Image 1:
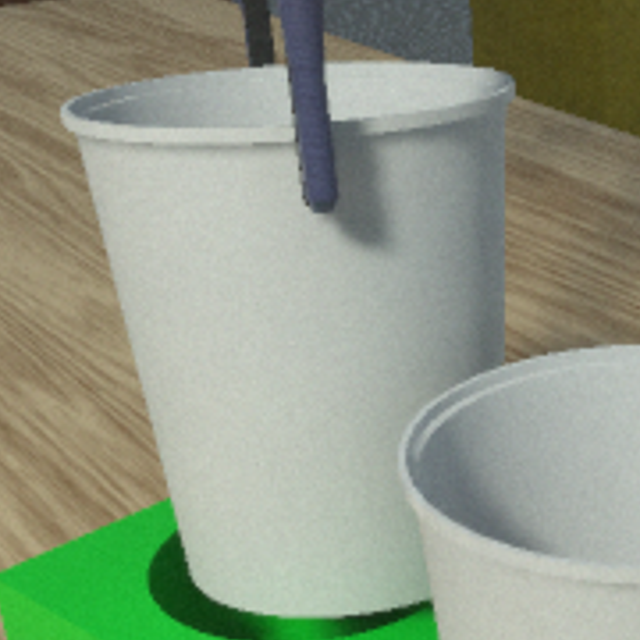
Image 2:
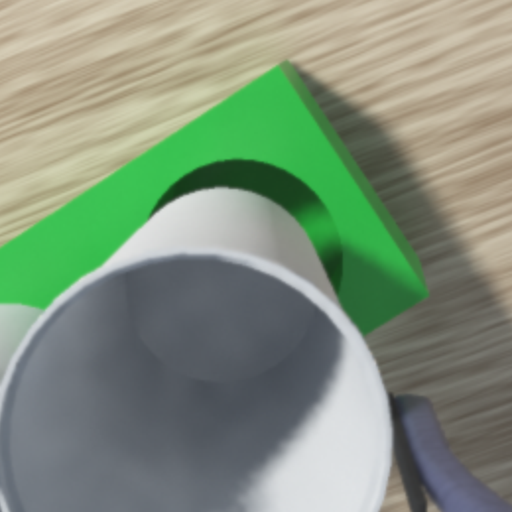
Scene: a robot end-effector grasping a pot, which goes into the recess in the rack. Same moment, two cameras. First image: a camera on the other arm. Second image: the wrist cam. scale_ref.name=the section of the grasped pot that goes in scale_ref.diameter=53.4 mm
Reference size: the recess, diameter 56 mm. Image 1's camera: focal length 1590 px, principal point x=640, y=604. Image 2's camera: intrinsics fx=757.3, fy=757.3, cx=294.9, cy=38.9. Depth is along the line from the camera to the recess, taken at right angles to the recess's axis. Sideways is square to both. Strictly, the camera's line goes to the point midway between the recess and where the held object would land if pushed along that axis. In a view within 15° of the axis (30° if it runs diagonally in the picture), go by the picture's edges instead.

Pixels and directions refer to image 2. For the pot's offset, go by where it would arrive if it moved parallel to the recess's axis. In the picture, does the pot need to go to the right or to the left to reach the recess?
It needs to go to the right.
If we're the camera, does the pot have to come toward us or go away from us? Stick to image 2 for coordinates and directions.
toward us
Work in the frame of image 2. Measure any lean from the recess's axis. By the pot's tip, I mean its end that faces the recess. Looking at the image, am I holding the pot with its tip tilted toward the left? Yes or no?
Yes
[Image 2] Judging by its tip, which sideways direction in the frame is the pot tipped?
Left
